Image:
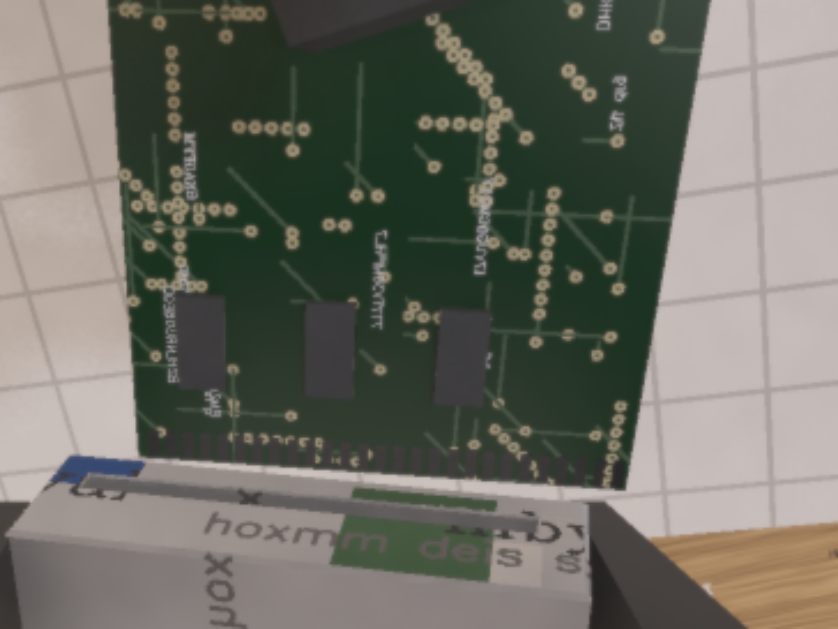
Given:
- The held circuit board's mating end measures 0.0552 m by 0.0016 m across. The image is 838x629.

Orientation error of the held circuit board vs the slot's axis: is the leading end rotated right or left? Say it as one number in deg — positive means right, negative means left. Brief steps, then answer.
Leading end at (376, 470)
30 mm back along its center line: (389, 219)
If it were straight, that would be at (378, 218)
The difference has a component of 10.6 px right
At about 9.86 px/mm, that's 10.6 / 9.86 = 1.1 mm
Its tail end leans asin(1.1 / 30) = 2° that way, so its leading end points left
Answer: -2
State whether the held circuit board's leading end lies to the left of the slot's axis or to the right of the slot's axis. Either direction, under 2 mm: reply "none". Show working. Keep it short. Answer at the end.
Leading end at (376, 470), slot at (301, 501)
Gap along the axis ≈ 8.0 mm
Pushed straight in, it lands at (376, 529)
Its miss has a component of 74.1 px right
Scale that way ≈ 8.35 px/mm
Offset = 74.1 / 8.35 = 8.9 mm
Answer: right
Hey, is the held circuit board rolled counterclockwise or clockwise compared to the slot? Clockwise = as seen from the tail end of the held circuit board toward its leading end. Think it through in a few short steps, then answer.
Across its leading end, its midline runs from (146, 455) to (617, 487)
Matched to the slot, that would run from (152, 443) to (619, 501)
So it's rolled about 6° counterclockwise
Answer: counterclockwise
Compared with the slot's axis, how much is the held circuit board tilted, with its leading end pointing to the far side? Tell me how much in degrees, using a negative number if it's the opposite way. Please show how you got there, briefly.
If it were straight, the held circuit board would be seen about 59° from end-on
It's seen about 58° from end-on
Its tail end leans 59 - 58 = 1° to the near side, so its leading end points to the far side
Answer: 1
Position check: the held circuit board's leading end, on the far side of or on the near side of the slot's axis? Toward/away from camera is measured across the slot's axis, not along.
near side
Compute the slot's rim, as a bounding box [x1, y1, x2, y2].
[80, 474, 538, 532]
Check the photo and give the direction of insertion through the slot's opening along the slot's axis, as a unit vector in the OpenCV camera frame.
[0.03, 0.90, 0.44]
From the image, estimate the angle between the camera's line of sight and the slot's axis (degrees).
57
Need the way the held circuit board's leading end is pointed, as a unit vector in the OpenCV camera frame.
[-0.01, 0.89, 0.45]
